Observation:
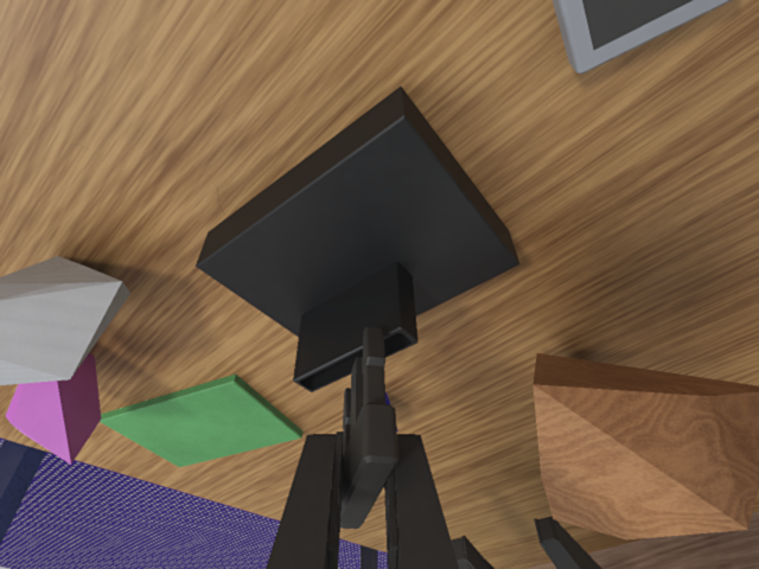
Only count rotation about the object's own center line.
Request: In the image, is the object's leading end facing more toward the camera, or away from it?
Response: Away
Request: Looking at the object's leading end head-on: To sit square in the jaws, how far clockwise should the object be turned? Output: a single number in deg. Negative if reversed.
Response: 11
